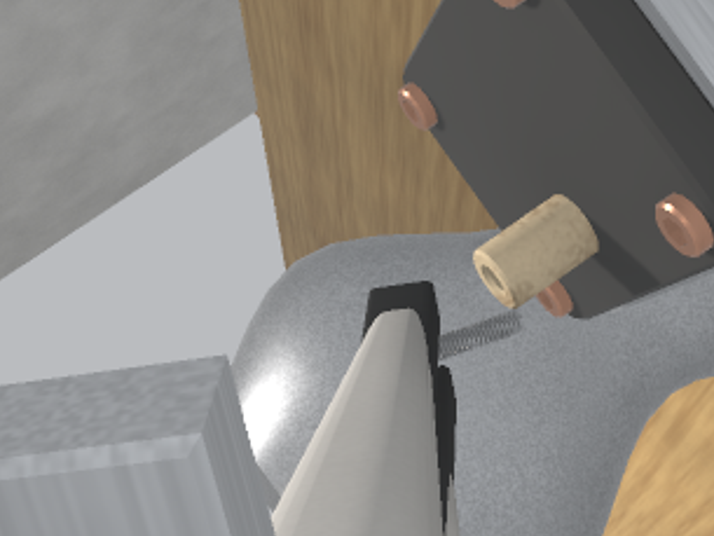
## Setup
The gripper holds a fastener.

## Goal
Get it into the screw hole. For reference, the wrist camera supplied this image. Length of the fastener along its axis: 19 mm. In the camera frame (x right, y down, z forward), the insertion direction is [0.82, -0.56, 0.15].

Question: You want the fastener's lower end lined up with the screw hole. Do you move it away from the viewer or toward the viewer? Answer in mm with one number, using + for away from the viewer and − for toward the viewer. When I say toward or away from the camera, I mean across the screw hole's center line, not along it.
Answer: 1.1

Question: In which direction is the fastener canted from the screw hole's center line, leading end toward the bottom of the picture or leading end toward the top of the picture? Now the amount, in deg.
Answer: 15° down

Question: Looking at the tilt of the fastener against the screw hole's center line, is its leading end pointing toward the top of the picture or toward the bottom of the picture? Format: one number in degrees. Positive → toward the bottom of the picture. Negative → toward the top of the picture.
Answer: 15

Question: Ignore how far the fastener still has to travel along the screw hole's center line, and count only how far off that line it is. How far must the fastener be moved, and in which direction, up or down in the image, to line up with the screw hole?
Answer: 5.5 mm up

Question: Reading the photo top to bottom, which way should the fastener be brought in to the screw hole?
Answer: Toward the top
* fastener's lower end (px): [519, 320]
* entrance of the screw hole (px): [493, 281]
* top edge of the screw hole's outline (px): [484, 268]
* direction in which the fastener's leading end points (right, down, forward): [0.93, -0.31, 0.18]

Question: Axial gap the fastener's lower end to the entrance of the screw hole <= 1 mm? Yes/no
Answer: yes
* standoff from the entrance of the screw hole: 0.5 mm
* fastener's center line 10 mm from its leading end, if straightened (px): [451, 368]
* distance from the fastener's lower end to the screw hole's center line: 5.7 mm
